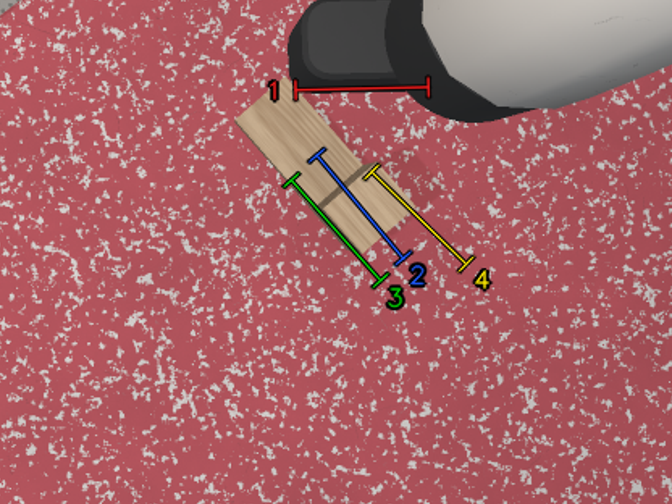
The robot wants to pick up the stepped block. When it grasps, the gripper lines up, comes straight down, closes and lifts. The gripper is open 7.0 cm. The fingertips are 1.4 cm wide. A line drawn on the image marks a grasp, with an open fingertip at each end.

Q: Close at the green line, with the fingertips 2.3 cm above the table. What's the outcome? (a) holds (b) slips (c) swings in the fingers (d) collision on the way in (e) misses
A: a
